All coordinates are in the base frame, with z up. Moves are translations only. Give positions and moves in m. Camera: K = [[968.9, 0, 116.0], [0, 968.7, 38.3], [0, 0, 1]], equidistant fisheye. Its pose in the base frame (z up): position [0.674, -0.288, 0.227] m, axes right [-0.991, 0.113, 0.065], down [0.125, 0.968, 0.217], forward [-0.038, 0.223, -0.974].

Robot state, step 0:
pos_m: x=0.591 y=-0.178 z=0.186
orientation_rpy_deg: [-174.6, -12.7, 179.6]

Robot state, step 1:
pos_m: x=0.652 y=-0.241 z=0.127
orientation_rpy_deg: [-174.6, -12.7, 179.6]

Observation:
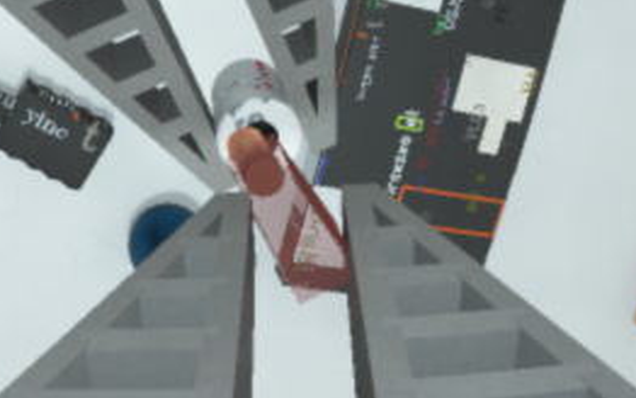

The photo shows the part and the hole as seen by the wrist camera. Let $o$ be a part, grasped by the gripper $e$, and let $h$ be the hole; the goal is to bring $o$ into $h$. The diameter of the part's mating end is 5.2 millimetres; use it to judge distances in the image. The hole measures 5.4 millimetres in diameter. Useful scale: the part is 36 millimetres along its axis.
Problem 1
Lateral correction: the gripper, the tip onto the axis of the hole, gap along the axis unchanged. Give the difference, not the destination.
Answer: x=-0.003 y=0.003 z=0.000

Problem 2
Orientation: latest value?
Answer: [-174.6, -12.7, 179.6]

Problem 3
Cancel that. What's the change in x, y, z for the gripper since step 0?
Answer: x=0.061 y=-0.063 z=-0.059
